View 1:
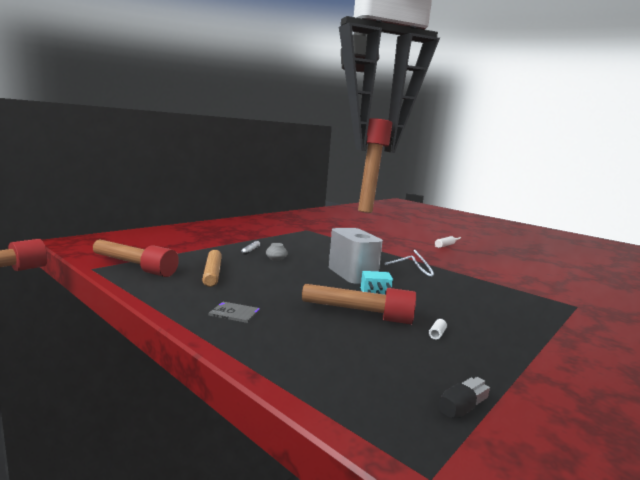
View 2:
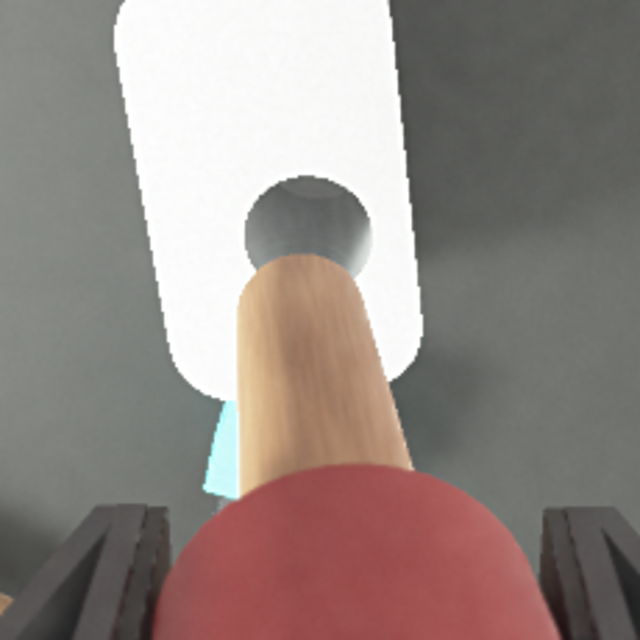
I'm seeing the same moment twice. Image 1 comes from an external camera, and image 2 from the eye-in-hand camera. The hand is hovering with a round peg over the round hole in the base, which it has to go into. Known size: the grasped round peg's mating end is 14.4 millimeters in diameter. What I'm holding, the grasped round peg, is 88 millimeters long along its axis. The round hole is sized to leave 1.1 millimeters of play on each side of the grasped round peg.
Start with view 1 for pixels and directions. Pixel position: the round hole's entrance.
[362, 236]

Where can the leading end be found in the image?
[365, 211]

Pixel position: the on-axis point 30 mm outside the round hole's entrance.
[365, 206]

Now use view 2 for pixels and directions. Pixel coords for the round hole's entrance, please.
[308, 237]

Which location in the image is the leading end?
[300, 313]

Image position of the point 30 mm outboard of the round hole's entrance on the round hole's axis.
[298, 333]

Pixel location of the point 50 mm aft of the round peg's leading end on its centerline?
[332, 523]

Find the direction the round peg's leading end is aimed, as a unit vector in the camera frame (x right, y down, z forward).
[-0.09, -0.32, 0.94]

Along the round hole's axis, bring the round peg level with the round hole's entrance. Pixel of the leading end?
[308, 236]

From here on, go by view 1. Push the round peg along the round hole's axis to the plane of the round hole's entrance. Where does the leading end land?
[362, 236]

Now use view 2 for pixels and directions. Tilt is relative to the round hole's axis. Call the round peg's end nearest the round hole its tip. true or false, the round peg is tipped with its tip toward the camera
false

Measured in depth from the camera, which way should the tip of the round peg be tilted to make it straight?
Toward the camera

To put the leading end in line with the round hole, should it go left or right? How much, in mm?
0 mm
